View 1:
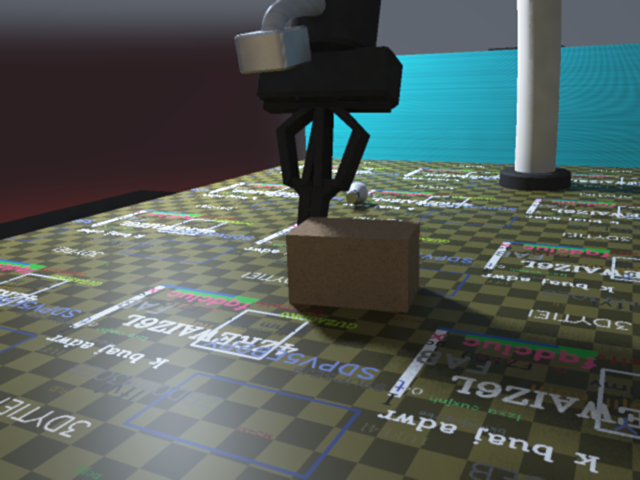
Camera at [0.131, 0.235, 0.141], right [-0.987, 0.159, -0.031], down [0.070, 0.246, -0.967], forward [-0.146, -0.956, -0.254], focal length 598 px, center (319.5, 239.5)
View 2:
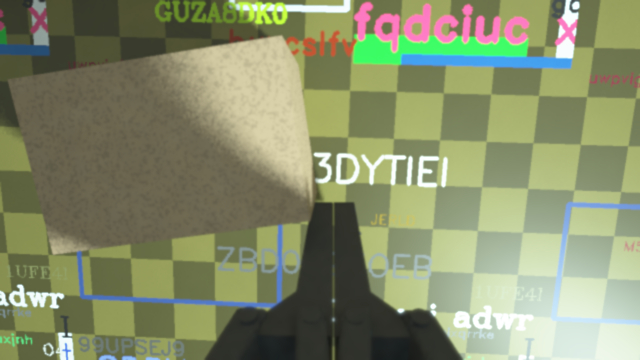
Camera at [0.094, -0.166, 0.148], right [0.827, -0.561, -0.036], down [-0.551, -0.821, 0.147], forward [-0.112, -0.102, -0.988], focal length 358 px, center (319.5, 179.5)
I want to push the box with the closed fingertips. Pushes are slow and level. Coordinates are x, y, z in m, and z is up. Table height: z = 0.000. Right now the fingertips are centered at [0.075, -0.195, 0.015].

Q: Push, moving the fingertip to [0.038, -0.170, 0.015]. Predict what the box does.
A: It slides along with almost no turn.
